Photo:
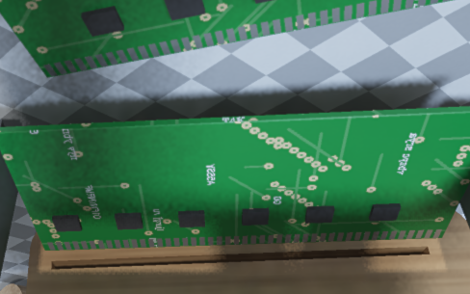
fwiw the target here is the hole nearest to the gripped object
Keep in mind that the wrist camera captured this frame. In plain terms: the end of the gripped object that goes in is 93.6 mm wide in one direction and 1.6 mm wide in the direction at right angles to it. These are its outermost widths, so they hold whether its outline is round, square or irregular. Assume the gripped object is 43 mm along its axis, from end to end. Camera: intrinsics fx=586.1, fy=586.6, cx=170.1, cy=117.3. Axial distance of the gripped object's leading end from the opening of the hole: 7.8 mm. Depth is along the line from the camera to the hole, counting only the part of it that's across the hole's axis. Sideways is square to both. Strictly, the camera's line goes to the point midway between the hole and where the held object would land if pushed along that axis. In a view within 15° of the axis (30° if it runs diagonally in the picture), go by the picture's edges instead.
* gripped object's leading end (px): (239, 242)
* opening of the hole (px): (241, 257)
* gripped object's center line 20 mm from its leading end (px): (240, 192)
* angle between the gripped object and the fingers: 91 deg
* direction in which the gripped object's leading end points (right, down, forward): [0.07, 0.68, 0.73]
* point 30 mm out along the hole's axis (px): (258, 208)
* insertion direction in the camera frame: [-0.01, 0.54, 0.84]
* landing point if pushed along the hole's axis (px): (236, 253)
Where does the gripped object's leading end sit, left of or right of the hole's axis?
left
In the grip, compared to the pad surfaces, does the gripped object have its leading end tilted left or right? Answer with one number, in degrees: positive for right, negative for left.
4
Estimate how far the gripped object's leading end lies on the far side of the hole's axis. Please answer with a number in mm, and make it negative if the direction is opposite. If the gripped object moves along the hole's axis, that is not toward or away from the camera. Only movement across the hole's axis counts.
0.6
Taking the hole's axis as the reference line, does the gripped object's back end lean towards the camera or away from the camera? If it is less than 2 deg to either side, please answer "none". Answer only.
away
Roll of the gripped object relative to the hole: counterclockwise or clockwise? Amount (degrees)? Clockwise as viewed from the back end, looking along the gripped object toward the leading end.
3 deg clockwise
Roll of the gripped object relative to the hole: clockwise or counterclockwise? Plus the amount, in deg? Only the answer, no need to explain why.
3 deg clockwise
